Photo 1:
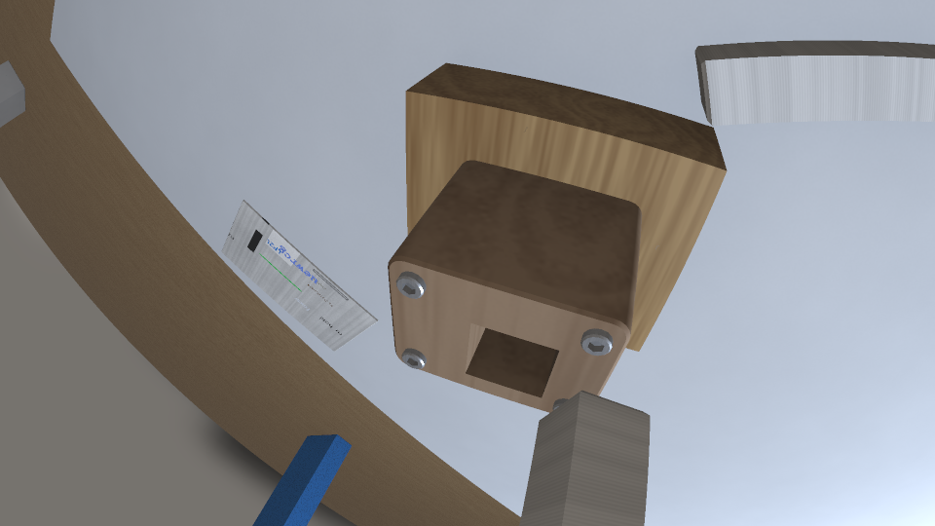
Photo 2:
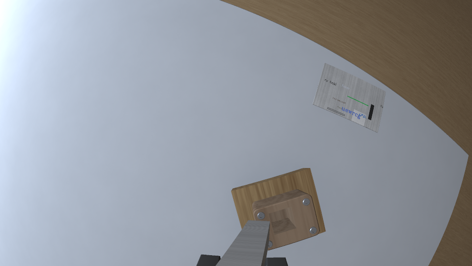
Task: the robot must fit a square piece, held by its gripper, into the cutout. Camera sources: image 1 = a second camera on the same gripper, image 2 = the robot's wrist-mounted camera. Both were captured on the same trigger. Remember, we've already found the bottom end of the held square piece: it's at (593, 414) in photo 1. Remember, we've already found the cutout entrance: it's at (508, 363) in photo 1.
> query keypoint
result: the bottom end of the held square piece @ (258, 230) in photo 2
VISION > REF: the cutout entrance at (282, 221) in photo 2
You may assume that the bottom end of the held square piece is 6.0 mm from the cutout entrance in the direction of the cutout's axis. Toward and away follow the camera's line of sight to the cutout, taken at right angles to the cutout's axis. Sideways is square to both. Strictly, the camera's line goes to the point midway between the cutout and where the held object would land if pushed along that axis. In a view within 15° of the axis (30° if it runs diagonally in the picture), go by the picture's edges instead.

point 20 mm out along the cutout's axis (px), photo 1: (475, 448)
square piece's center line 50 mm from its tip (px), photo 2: (250, 253)
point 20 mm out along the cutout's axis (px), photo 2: (287, 227)
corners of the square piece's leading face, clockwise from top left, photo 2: (249, 221), (268, 222), (267, 240), (248, 239)
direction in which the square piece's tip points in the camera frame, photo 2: [0.18, 0.18, 0.97]
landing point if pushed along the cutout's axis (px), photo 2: (258, 228)
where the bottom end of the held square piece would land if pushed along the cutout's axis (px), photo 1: (598, 389)
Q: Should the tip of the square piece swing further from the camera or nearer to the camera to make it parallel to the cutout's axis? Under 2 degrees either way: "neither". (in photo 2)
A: nearer
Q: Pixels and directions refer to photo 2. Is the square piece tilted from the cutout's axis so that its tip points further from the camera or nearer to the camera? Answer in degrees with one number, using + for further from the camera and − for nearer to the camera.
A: 5
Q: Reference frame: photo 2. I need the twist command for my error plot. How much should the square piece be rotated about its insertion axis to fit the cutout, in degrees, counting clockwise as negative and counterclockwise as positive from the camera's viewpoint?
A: 17°
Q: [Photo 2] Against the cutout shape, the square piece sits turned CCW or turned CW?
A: CW
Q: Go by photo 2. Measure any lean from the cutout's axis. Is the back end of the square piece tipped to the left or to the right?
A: left
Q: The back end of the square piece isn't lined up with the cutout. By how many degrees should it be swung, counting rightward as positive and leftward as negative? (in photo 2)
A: +6°
